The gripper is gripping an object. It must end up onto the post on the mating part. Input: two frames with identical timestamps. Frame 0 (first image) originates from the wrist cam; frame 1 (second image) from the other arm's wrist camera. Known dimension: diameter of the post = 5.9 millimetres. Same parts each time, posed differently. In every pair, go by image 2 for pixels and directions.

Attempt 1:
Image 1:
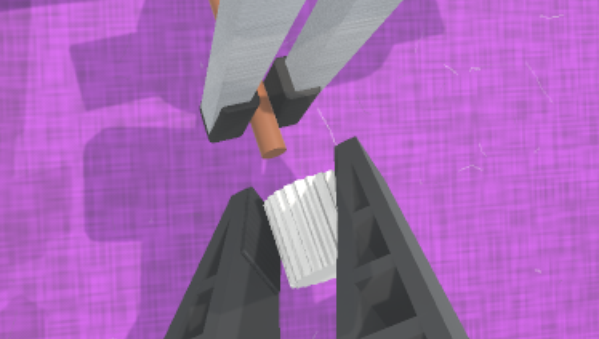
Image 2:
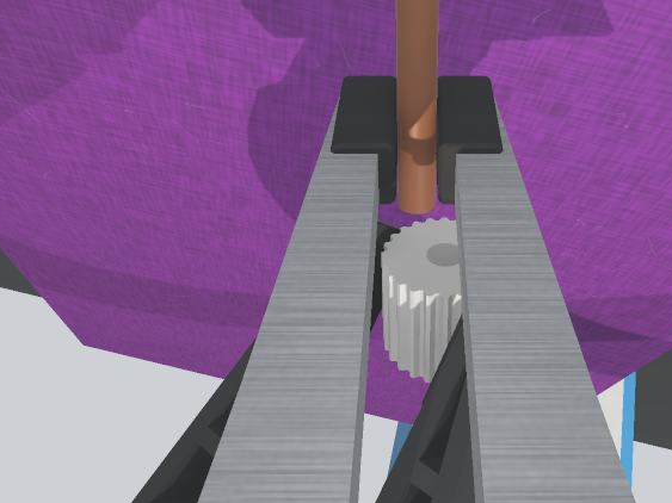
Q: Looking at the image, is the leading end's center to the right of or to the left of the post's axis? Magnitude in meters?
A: 0.005 m right
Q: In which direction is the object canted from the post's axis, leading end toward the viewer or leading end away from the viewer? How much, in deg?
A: 0.0 deg
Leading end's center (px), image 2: (445, 254)
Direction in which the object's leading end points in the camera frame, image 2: [0.00, -0.88, -0.47]

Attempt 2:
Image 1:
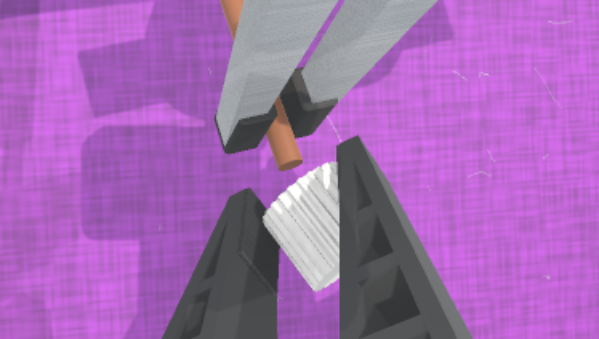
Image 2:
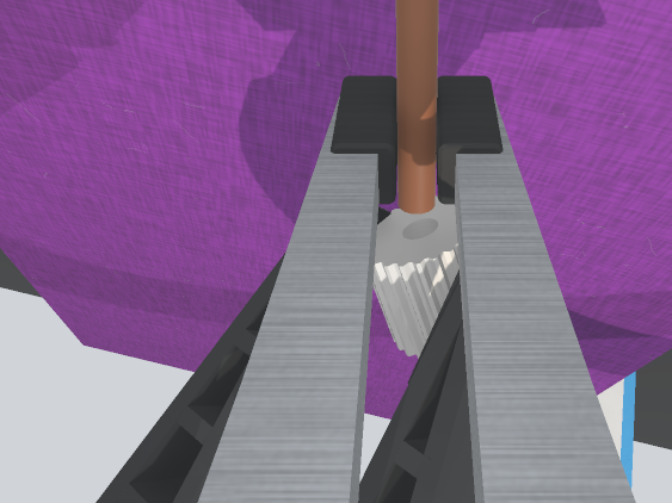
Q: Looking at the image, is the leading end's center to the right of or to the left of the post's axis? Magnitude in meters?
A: 0.001 m right
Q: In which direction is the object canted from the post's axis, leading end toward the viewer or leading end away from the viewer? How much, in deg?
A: 6.7 deg away
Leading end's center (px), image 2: (420, 228)
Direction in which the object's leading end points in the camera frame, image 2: [-0.29, -0.89, -0.35]

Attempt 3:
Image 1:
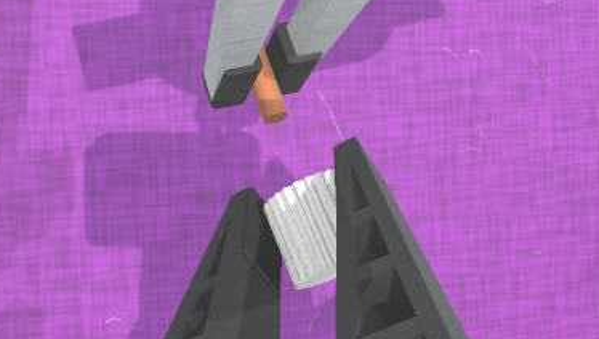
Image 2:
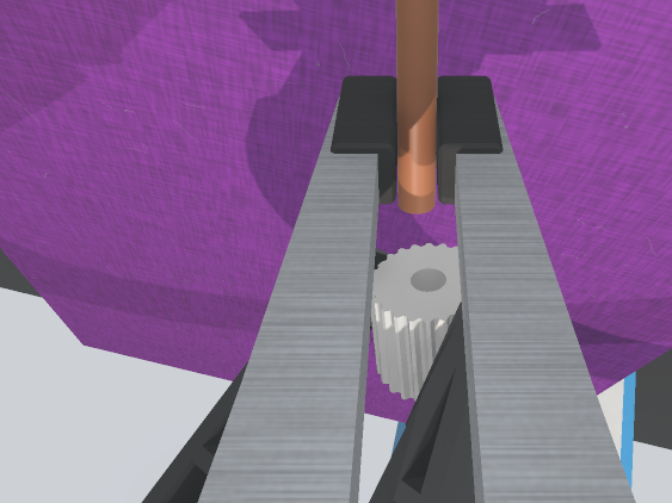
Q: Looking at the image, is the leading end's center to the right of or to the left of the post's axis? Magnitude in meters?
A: 0.002 m right
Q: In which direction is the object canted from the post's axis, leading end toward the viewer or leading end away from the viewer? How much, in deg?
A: 0.8 deg away
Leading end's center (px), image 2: (428, 279)
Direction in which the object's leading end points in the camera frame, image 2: [-0.06, -0.89, -0.46]

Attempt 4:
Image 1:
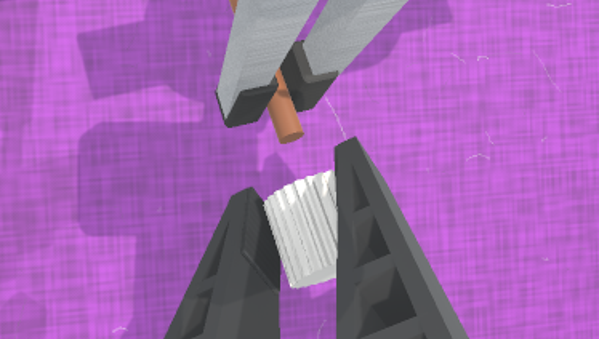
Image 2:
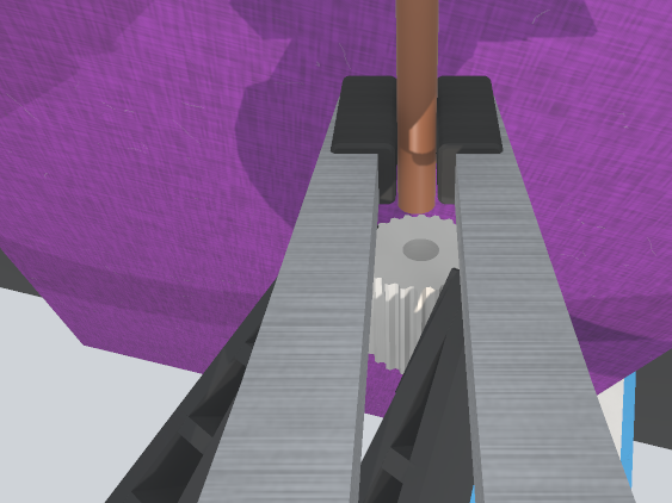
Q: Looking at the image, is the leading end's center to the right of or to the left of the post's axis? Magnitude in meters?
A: 0.001 m right
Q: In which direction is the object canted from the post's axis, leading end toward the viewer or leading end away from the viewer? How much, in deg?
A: 0.5 deg away
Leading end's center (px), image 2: (420, 249)
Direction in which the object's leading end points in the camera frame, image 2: [0.01, -0.89, -0.46]

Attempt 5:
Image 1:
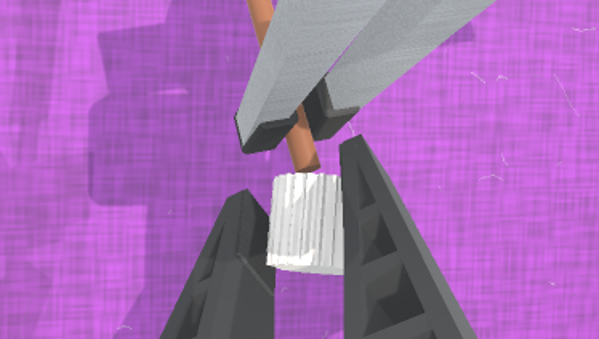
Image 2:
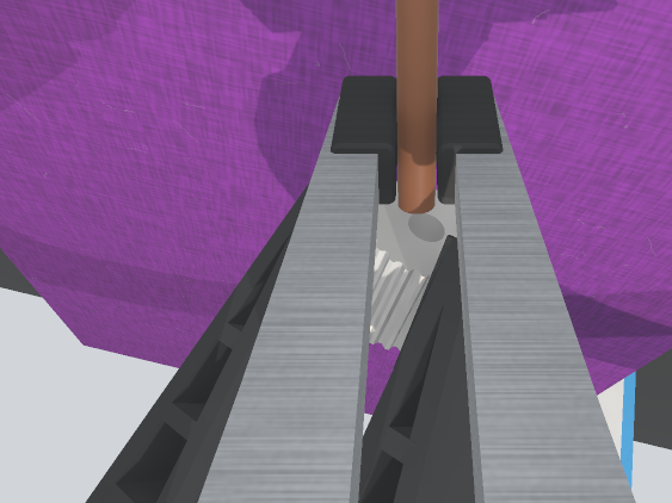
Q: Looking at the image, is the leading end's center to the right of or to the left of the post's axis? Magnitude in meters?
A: 0.002 m right
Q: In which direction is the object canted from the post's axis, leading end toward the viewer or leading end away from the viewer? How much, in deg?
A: 8.6 deg toward
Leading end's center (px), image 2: (426, 227)
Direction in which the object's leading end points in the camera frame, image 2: [0.32, -0.76, -0.57]
